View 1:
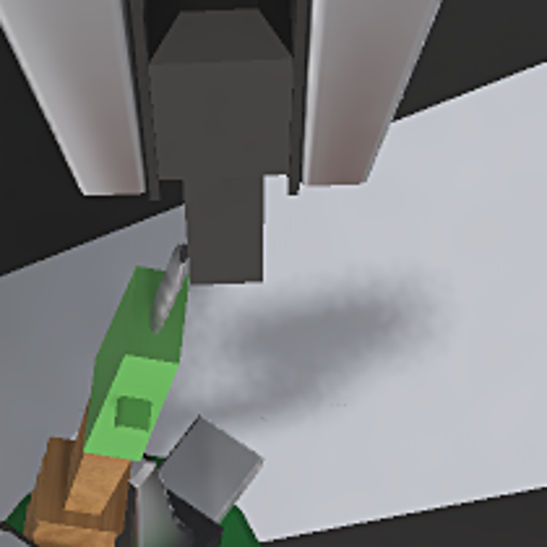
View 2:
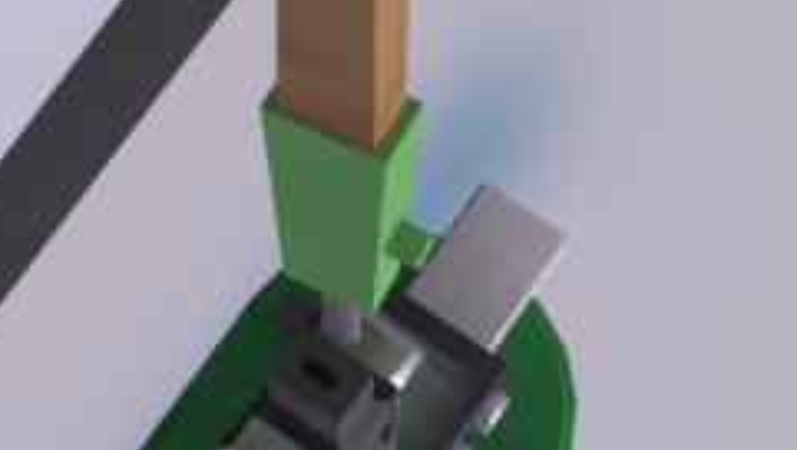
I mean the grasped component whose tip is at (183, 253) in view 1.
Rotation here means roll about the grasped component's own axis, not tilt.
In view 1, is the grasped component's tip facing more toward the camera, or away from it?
toward

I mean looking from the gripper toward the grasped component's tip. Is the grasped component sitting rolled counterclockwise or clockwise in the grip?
clockwise
